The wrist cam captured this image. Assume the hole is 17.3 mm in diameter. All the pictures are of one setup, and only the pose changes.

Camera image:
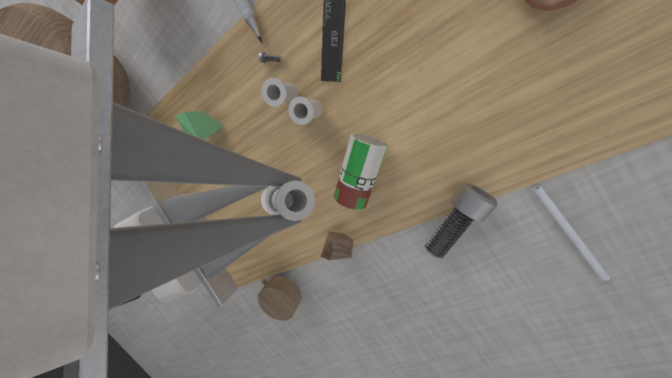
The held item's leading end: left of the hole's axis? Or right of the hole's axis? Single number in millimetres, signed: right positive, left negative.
0.1
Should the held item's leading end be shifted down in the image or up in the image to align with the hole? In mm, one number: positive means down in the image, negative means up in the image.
0.0
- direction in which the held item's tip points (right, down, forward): [-0.40, 0.03, 0.92]

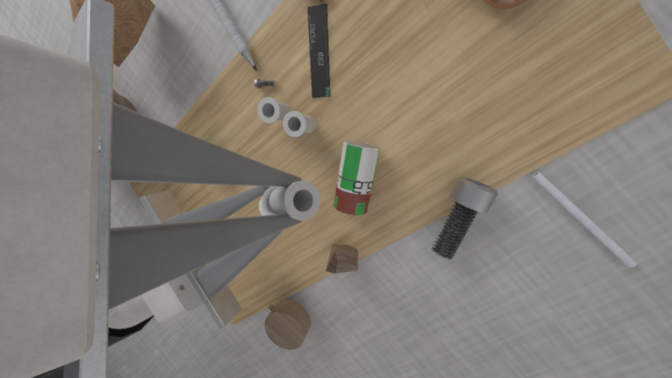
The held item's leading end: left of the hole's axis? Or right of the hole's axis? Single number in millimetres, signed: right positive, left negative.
0.0
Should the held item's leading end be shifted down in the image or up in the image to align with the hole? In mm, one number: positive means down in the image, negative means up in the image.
0.3
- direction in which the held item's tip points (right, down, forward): [-0.58, 0.02, 0.82]

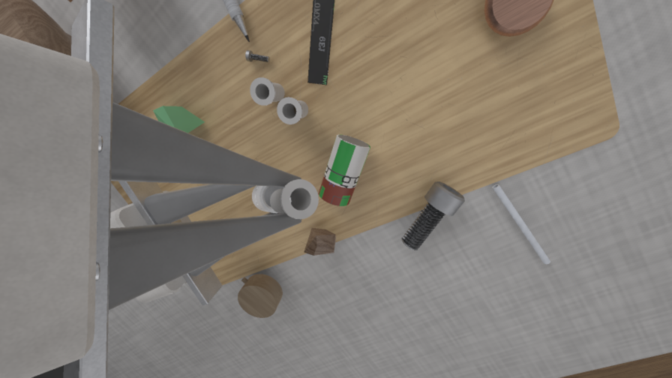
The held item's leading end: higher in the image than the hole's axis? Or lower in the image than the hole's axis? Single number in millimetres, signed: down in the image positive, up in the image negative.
3.3
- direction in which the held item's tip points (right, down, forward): [-0.51, 0.08, 0.85]

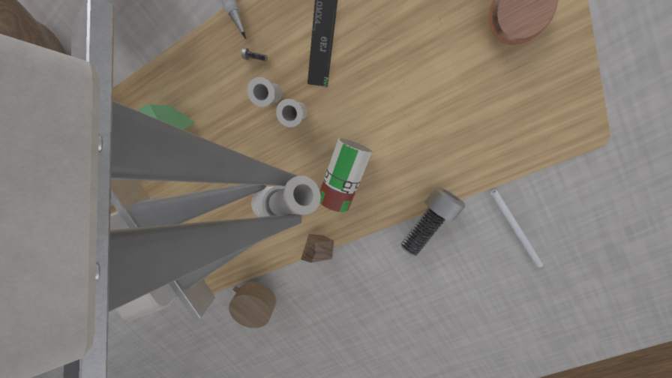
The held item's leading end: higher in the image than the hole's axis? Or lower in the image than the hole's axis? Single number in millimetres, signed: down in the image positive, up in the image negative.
-0.1
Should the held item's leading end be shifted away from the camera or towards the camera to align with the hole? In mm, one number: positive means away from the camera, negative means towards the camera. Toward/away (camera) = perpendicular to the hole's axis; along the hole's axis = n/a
-0.2
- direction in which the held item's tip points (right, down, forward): [-0.58, 0.21, 0.79]

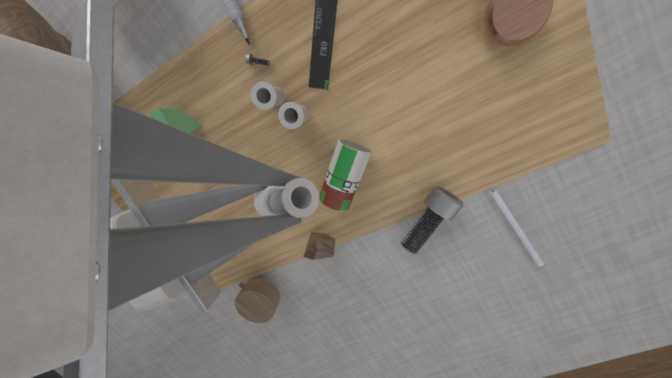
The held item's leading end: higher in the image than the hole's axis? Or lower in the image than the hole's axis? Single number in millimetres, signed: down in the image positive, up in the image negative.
-0.3
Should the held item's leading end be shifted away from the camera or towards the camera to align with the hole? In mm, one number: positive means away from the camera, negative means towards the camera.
2.5
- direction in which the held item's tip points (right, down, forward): [-0.54, 0.12, 0.84]

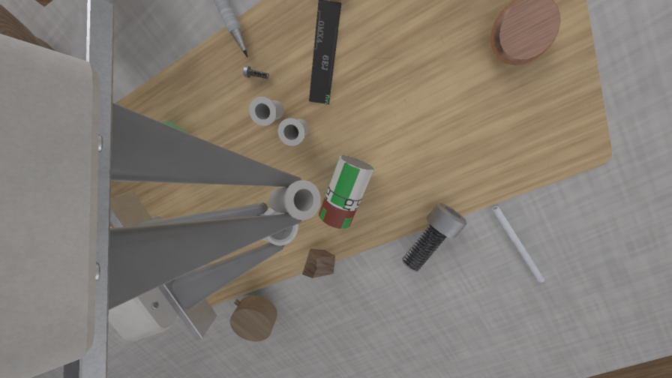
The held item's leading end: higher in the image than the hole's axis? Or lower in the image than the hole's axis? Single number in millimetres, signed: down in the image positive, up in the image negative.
-17.5
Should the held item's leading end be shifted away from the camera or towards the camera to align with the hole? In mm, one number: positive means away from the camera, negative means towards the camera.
4.3
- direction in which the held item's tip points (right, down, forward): [-0.59, 0.04, 0.81]

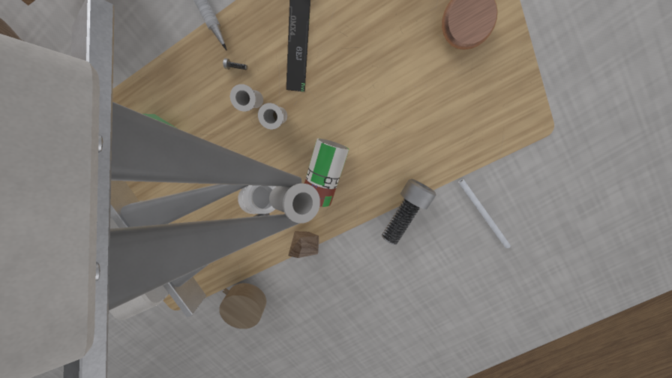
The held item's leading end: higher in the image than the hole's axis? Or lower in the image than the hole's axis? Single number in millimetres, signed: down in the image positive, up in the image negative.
2.3
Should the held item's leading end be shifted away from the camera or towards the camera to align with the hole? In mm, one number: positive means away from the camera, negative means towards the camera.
-2.5
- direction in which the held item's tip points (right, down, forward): [-0.56, -0.07, 0.82]

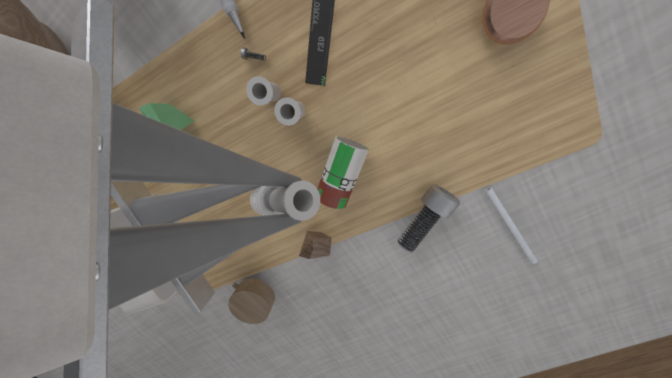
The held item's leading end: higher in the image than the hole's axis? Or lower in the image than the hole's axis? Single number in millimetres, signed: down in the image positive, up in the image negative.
0.0
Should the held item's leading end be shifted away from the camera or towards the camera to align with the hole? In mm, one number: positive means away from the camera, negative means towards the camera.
0.0
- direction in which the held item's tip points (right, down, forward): [-0.58, 0.02, 0.82]
